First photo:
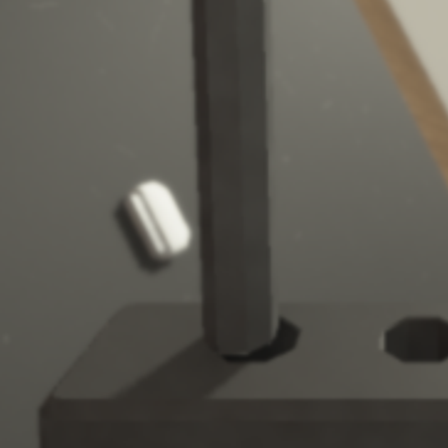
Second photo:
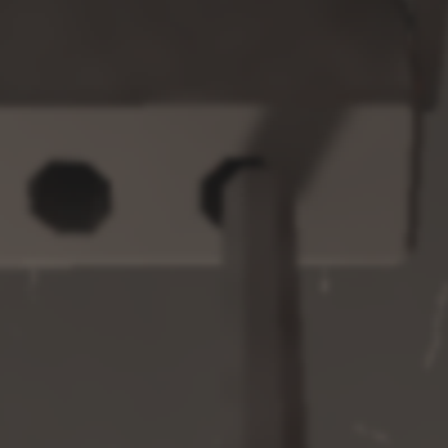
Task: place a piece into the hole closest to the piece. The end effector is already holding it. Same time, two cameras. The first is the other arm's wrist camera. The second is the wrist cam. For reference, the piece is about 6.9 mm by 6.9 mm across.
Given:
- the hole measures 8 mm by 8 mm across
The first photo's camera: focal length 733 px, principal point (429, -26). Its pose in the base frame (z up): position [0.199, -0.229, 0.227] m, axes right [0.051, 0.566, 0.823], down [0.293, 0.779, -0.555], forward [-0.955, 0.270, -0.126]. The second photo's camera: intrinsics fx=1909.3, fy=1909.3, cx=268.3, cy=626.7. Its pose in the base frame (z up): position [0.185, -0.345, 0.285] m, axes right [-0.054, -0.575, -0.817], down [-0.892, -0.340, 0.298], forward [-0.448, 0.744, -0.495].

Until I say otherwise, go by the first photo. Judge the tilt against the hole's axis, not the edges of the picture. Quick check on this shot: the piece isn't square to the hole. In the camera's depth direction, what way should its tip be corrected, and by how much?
Toward the camera, 2°
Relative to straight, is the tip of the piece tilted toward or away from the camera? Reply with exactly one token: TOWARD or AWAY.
AWAY
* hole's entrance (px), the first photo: (257, 338)
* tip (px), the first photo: (241, 334)
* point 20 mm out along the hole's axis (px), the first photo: (254, 144)
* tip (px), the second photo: (259, 199)
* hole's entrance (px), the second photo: (242, 196)
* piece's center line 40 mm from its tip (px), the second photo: (262, 411)
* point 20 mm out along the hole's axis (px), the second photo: (242, 301)
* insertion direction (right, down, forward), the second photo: [-0.01, -0.64, 0.77]
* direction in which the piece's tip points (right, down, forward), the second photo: [-0.01, -0.61, 0.79]
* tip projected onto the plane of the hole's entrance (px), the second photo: (259, 198)
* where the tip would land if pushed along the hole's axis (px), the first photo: (241, 337)
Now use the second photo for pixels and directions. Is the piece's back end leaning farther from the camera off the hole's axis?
no
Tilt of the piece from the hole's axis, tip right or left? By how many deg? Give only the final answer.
0°
